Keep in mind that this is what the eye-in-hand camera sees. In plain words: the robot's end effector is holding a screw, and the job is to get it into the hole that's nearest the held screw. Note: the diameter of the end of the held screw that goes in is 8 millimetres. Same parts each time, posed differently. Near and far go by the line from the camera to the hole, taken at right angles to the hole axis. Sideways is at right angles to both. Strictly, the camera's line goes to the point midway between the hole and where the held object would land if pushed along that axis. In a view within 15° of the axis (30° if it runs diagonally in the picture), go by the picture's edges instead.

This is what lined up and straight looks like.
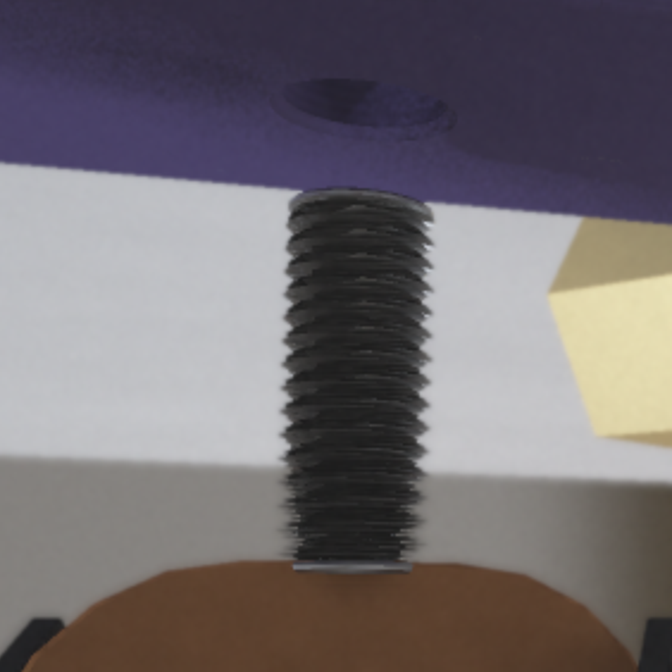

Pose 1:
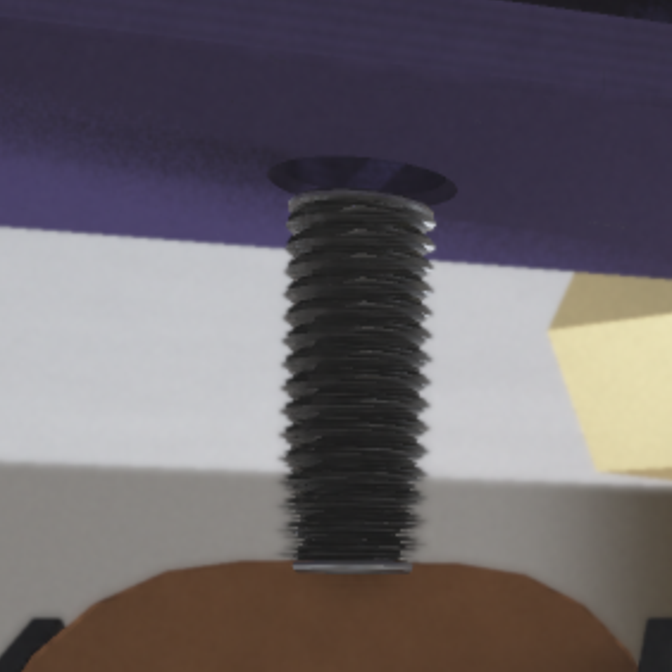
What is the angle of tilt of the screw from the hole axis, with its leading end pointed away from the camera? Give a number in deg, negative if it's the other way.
0

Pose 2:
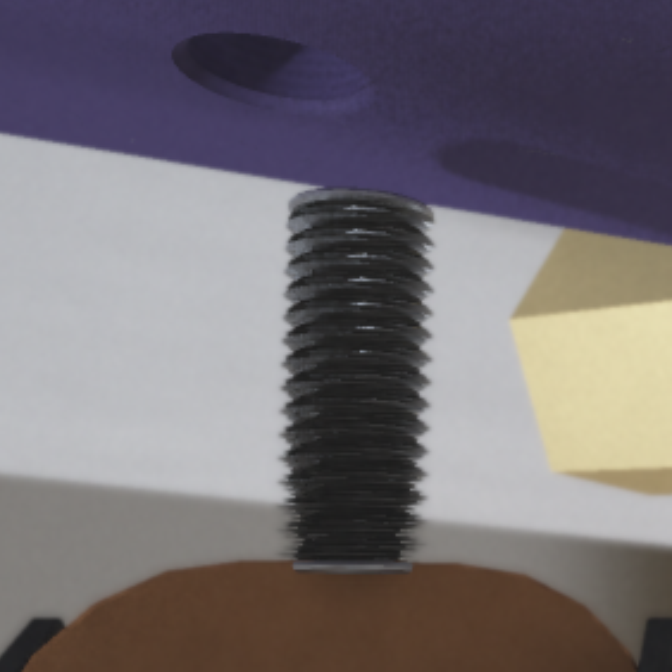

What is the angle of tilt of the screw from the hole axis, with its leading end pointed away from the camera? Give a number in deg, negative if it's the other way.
-2
